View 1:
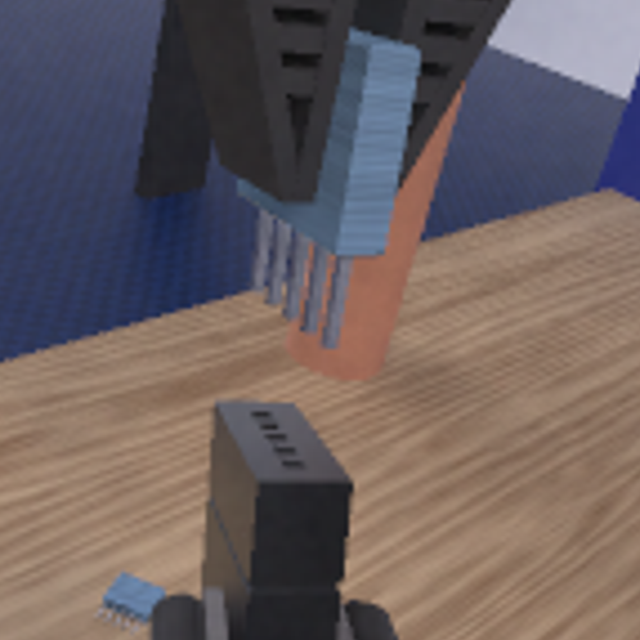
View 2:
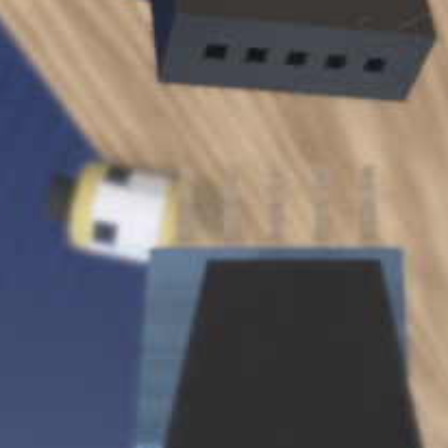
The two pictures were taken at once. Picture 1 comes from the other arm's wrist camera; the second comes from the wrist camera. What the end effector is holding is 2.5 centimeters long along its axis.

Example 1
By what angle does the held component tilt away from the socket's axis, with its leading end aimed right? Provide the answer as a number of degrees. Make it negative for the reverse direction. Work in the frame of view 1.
-4
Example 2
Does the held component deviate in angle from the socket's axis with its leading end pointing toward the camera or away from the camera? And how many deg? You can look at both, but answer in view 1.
away, 6°
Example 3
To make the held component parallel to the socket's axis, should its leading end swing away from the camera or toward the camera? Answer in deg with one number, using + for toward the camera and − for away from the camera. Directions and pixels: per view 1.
6
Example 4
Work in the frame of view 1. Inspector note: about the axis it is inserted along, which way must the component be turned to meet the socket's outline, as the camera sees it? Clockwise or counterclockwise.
clockwise
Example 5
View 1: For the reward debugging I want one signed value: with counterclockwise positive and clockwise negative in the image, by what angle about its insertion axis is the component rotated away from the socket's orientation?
15°
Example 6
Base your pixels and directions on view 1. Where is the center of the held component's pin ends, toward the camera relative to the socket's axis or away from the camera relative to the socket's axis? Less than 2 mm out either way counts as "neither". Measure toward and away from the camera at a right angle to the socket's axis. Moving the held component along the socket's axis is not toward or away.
toward
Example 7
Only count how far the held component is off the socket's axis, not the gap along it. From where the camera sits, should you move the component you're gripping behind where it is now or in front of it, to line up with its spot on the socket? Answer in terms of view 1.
Behind
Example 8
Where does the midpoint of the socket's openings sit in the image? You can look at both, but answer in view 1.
[277, 437]
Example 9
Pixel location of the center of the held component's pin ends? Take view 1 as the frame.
[290, 317]
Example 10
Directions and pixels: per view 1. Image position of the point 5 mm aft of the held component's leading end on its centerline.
[298, 263]
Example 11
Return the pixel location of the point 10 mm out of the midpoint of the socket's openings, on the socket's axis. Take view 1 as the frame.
[286, 334]
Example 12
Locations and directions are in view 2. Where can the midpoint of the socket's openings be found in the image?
[297, 60]
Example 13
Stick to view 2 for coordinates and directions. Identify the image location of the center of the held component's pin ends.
[277, 169]
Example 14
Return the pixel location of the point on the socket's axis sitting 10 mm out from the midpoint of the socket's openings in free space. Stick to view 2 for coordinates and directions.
[313, 153]
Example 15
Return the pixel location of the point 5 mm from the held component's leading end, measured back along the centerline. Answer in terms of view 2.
[276, 222]
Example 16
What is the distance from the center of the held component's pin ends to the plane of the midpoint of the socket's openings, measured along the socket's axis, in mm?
12 mm
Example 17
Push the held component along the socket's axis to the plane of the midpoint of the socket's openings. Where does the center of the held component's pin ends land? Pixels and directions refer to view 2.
[258, 51]
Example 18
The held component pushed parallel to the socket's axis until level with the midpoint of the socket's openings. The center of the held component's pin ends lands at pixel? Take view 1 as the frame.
[278, 450]
